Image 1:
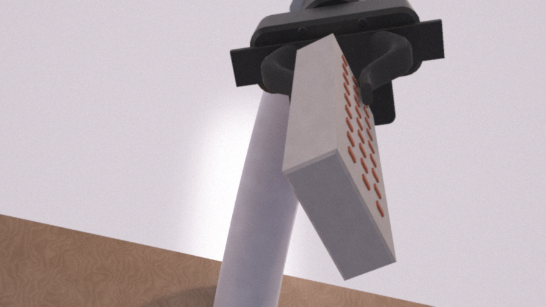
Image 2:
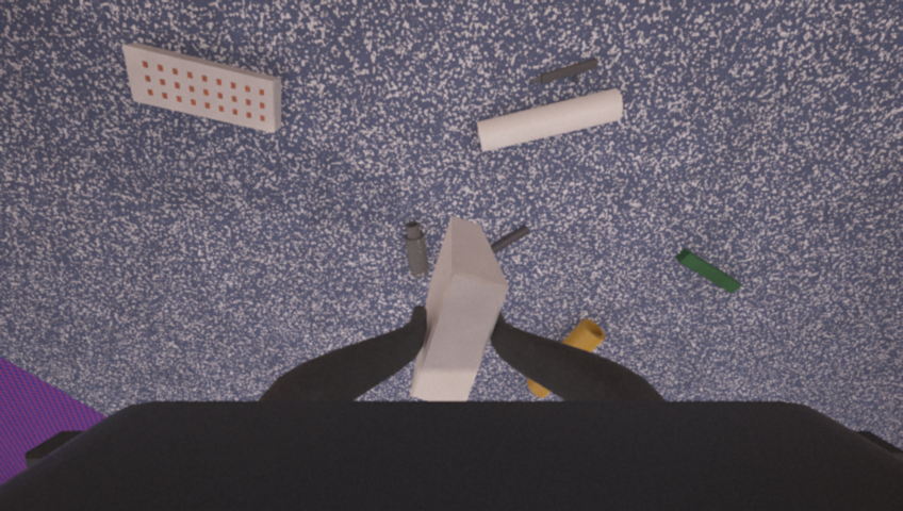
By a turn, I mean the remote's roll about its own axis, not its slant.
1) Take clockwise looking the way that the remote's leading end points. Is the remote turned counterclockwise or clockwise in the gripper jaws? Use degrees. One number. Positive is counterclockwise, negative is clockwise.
-18
